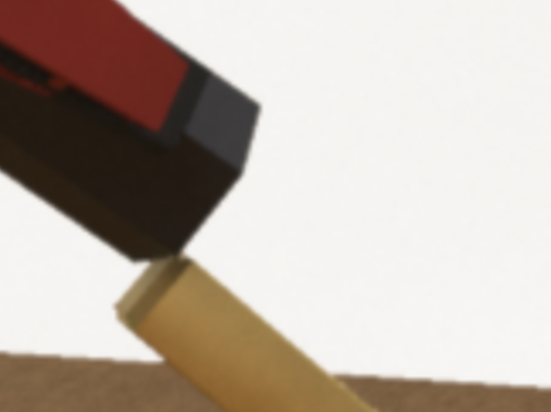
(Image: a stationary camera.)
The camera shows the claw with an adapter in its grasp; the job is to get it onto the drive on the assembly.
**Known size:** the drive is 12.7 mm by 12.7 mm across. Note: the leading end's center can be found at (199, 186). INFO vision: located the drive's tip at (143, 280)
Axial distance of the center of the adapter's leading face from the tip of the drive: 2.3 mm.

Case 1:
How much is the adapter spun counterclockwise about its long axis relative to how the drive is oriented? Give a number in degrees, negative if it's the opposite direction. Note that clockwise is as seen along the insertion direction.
+18

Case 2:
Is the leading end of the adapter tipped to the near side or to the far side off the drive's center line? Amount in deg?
far side, 5 deg

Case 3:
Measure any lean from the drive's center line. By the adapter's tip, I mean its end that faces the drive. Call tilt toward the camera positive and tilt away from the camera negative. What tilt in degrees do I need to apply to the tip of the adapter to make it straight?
+5°

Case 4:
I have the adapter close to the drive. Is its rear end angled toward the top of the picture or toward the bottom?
Bottom

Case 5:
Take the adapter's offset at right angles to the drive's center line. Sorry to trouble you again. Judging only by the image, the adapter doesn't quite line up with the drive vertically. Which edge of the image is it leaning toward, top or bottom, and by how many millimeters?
Top, 14.2 mm
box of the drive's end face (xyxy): [111, 245, 176, 317]
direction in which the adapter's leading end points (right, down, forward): [0.82, 0.56, 0.13]
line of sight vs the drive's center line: 77 deg
